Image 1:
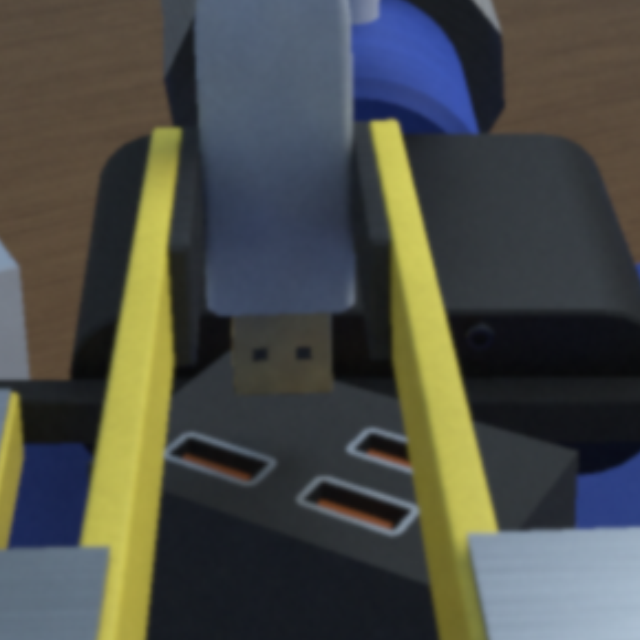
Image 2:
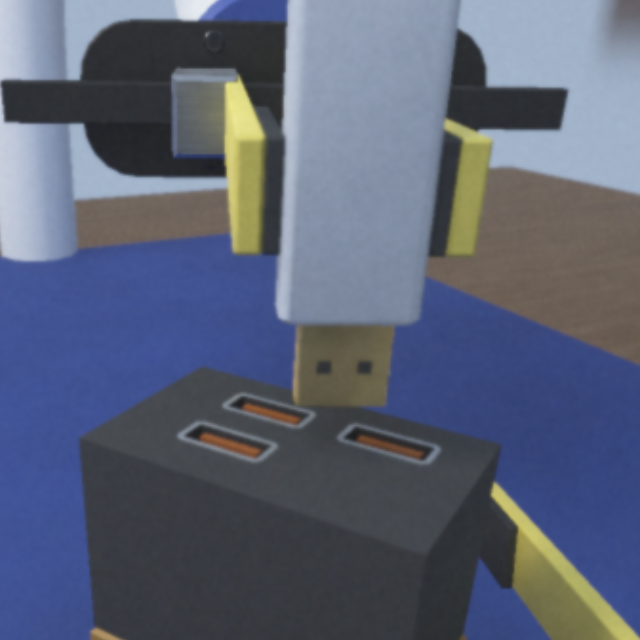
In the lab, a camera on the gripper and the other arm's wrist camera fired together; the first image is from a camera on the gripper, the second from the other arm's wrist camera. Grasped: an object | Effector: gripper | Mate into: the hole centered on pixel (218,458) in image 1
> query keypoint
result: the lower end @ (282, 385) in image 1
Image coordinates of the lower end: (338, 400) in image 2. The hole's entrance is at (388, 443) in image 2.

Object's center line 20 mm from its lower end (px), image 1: (278, 239)
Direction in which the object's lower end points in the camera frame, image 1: [0.02, 0.95, 0.32]
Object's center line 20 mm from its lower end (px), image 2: (350, 252)
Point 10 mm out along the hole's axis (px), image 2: (396, 379)
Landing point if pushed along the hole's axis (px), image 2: (333, 453)
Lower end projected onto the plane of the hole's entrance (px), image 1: (284, 442)

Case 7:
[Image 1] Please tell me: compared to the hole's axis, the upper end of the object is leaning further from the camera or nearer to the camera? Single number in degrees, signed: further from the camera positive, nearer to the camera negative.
0

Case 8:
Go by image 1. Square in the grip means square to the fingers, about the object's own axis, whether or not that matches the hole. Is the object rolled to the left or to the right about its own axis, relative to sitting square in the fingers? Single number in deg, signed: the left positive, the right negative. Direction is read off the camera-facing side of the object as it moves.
0

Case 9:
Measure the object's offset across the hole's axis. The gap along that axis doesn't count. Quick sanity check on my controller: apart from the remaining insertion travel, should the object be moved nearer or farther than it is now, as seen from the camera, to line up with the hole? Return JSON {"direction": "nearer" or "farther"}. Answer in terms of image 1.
{"direction": "nearer"}

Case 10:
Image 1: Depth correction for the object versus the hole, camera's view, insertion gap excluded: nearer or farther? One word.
nearer

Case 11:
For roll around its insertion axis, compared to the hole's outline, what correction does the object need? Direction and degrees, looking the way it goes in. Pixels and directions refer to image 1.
Clockwise 33°

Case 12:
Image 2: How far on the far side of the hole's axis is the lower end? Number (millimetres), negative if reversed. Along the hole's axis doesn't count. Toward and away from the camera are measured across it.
-4.7
